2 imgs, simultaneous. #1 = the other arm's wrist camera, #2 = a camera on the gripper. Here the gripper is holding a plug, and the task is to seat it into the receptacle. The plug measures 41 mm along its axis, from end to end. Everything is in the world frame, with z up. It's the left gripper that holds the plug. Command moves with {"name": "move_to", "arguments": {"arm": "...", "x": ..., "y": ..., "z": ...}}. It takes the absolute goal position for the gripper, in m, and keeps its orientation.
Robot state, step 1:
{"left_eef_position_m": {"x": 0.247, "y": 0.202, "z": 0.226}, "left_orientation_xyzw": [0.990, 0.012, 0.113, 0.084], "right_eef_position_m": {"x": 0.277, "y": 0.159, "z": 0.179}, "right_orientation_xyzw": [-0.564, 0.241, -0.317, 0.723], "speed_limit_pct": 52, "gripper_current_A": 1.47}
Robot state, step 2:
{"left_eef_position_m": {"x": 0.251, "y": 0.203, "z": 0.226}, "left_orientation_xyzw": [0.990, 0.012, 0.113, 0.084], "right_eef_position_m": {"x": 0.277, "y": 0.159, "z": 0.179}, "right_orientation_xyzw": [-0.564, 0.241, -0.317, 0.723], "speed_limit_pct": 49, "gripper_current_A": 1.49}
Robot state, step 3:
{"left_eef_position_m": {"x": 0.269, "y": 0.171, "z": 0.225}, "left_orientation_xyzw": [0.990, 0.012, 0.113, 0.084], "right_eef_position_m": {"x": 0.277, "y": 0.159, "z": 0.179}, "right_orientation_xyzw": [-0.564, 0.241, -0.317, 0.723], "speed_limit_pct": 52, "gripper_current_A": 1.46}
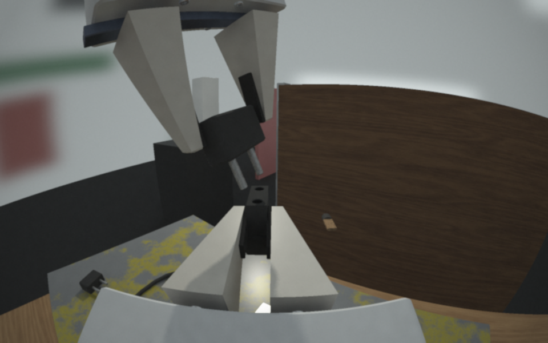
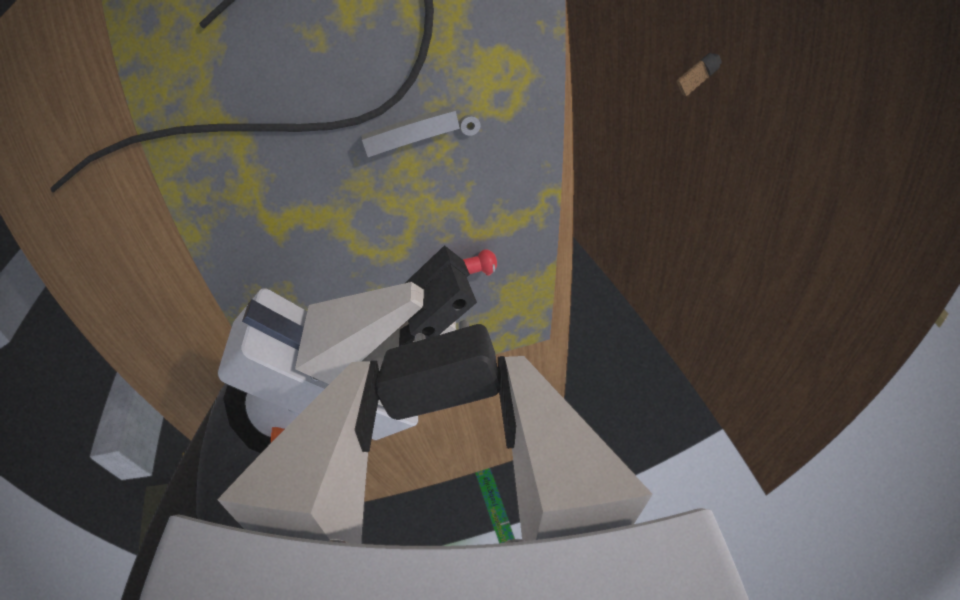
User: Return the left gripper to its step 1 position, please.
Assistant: {"name": "move_to", "arguments": {"arm": "left", "x": 0.247, "y": 0.202, "z": 0.226}}
